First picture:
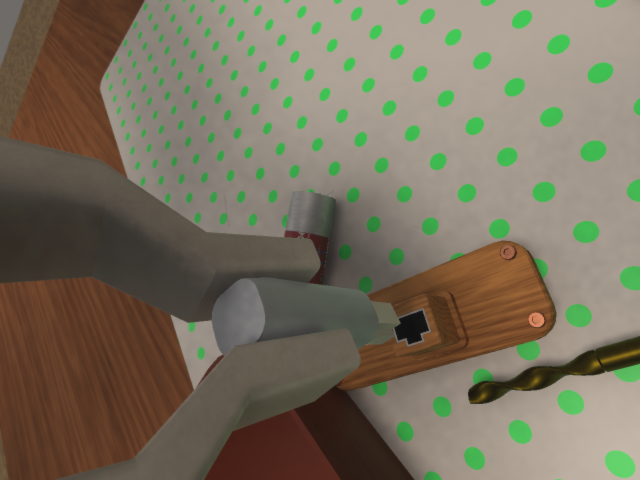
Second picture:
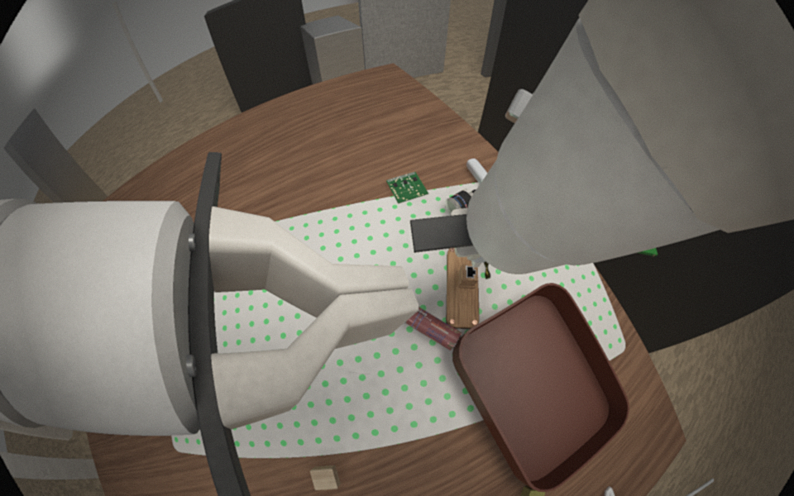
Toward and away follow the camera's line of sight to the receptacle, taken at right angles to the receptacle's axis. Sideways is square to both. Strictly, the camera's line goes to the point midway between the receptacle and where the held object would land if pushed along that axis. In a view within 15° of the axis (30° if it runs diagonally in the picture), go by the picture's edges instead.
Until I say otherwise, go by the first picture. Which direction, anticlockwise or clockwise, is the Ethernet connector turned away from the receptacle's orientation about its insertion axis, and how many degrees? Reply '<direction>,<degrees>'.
anticlockwise,11.2

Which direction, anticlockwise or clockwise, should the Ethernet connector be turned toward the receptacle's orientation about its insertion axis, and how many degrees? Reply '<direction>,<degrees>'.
clockwise,11.2

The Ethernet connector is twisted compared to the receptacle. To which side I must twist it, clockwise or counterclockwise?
Clockwise

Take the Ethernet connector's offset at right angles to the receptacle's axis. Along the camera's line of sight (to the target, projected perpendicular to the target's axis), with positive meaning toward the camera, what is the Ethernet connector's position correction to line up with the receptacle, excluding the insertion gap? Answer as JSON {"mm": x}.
{"mm": -1}

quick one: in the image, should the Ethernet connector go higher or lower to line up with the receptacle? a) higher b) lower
b

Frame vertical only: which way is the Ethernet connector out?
Toward the top

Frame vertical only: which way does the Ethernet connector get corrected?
Toward the bottom
